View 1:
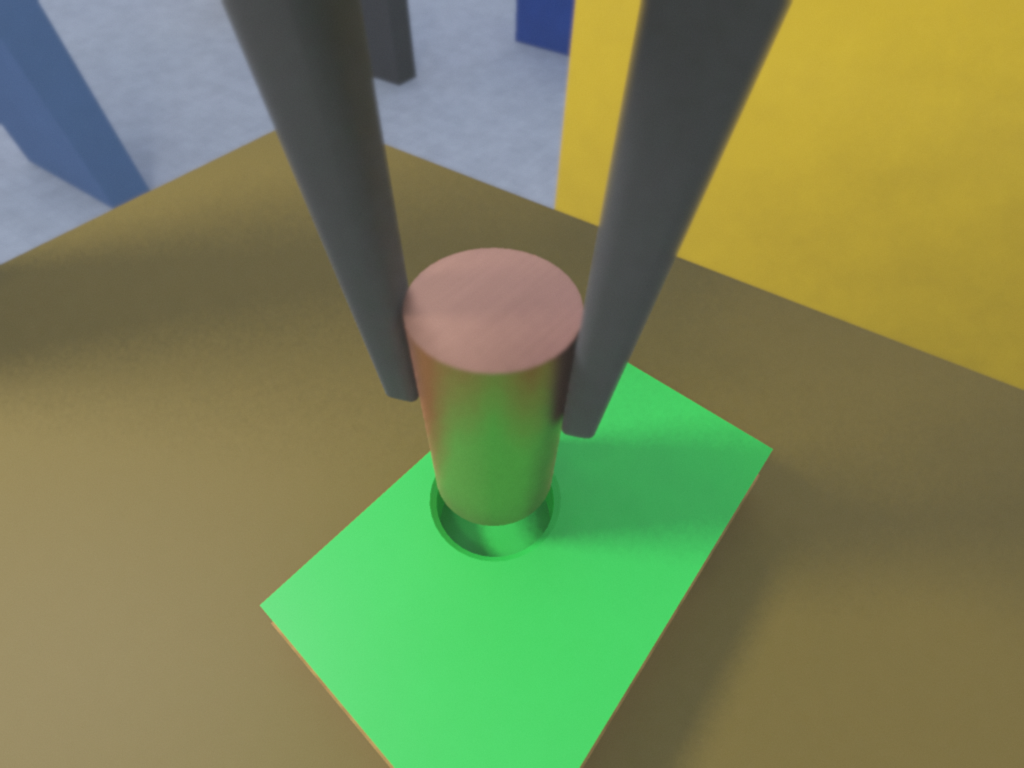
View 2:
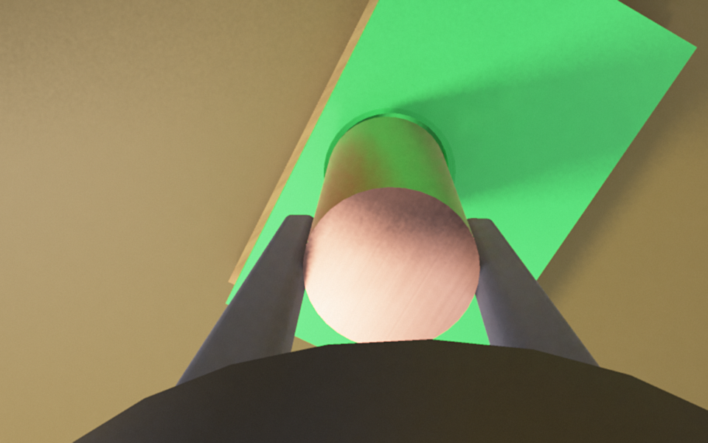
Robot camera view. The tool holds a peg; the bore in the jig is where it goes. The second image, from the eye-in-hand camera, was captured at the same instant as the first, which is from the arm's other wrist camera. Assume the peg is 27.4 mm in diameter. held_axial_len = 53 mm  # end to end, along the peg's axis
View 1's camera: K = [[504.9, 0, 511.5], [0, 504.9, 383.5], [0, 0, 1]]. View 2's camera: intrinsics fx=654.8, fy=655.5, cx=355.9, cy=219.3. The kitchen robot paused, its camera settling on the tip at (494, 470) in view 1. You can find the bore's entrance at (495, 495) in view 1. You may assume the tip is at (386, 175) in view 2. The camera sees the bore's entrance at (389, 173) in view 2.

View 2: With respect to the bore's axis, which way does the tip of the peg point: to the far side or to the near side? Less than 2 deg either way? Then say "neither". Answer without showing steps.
neither
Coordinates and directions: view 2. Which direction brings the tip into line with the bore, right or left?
right
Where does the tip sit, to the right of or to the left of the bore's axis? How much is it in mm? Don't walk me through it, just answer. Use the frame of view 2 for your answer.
left, 0.7 mm
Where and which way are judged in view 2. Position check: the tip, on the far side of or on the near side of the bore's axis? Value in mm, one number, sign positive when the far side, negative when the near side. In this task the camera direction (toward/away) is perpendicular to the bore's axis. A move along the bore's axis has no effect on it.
-2.2
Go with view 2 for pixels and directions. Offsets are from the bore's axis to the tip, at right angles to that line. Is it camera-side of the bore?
Yes.
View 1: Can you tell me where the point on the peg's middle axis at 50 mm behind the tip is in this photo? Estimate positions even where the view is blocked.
(493, 318)
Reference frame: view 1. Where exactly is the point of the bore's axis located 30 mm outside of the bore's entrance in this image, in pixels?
(495, 430)
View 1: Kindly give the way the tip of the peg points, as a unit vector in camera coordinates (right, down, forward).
[-0.03, 0.61, 0.79]
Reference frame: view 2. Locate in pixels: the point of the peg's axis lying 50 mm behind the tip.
(390, 263)
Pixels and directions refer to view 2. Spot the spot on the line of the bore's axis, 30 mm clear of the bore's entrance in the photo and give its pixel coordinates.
(391, 215)
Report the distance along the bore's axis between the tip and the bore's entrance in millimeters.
8.9 mm
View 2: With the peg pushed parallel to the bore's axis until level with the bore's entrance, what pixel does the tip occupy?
(386, 165)
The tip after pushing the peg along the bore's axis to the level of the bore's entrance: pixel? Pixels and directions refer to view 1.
(494, 487)
